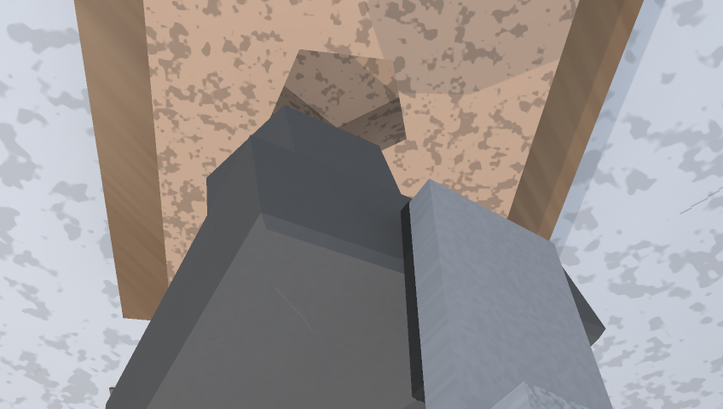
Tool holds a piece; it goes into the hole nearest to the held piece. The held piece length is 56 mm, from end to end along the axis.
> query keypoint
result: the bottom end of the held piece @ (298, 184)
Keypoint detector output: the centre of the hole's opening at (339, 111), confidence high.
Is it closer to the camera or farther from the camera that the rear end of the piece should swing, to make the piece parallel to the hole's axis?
Farther
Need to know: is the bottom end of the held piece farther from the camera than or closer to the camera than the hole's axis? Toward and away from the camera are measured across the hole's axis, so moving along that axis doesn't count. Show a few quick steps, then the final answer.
Tip at (298, 184), hole at (339, 111)
Gap along the axis ≈ 35.8 mm
Pushed straight in, it lands at (311, 101)
Its miss has a component of 6.6 px closer to the camera
Scale that way ≈ 3.58 px/mm
Offset = 6.6 / 3.58 = 1.8 mm
Final answer: Closer
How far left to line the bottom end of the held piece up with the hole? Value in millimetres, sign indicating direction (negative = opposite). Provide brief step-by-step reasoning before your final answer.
Tip at (298, 184), hole at (339, 111)
Gap along the axis ≈ 35.8 mm
Pushed straight in, it lands at (311, 101)
Its miss has a component of 29.4 px left
Scale that way ≈ 4.04 px/mm
Offset = 29.4 / 4.04 = 7.3 mm
Final answer: -7.3
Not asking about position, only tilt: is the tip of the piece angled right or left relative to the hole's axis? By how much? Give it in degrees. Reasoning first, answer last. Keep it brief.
Tip at (298, 184)
50 mm back along its center line: (343, 382)
If it were straight, that would be at (265, 392)
The difference has a component of 76.9 px right
At about 7.22 px/mm, that's 76.9 / 7.22 = 10.7 mm
Its rear end leans asin(10.7 / 50) = 12° that way, so its tip points left
Final answer: Left, 12°
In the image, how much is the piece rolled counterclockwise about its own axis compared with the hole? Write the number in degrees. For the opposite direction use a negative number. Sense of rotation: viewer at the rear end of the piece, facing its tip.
-24
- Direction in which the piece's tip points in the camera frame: [-0.21, -0.58, 0.79]
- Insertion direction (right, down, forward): [0.01, -0.60, 0.80]
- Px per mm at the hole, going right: 4.0
